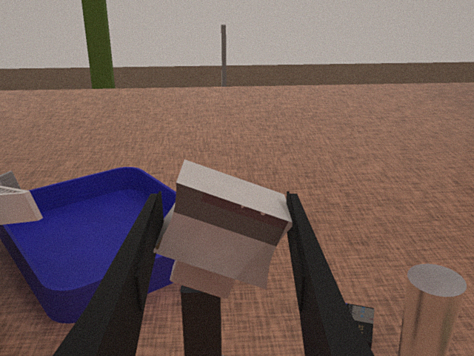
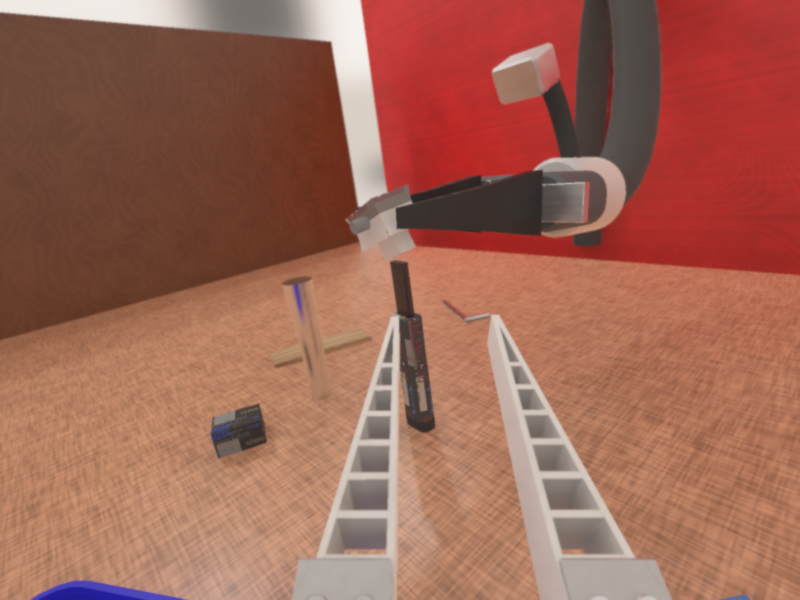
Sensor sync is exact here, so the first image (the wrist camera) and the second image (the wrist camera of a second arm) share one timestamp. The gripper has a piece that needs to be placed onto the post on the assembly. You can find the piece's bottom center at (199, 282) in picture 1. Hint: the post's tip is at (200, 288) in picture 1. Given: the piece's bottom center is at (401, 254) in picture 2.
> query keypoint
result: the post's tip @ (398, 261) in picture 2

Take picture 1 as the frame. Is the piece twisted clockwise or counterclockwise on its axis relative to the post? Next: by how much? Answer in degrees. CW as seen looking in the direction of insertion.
1° clockwise
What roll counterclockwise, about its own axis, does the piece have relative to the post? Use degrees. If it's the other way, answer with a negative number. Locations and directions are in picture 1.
-1
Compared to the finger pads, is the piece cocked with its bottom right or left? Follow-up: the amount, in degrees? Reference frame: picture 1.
20° left
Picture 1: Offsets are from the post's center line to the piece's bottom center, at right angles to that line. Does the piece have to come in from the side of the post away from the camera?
No
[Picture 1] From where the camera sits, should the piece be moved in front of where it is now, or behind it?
behind
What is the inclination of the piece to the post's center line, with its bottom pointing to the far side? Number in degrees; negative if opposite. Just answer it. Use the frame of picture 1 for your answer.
-6
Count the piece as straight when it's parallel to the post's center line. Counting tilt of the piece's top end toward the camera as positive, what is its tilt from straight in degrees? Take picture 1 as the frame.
-6°
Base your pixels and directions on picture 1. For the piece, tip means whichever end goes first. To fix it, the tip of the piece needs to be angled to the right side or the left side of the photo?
It needs to be angled to the right side.
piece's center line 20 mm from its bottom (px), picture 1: (222, 222)
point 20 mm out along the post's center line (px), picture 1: (198, 230)
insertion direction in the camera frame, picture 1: [0.00, 0.92, 0.40]
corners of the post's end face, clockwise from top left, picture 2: (388, 261), (394, 259), (408, 261), (402, 263)
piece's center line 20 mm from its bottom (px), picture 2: (384, 220)
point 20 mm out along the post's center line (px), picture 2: (393, 224)
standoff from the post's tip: 3.7 mm
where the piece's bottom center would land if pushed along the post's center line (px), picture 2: (401, 260)
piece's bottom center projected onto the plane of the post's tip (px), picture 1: (200, 292)
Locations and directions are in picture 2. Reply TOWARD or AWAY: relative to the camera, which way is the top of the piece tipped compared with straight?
AWAY
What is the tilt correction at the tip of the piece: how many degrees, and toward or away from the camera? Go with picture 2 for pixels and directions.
12° away from the camera
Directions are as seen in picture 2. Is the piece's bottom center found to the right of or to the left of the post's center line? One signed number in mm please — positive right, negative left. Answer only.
1.8
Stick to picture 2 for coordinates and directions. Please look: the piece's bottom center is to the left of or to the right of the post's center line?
right
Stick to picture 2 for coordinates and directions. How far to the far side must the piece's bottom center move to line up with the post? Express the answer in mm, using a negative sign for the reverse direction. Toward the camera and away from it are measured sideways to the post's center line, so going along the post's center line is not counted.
-1.3
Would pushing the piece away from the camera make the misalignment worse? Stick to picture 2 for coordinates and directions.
Yes
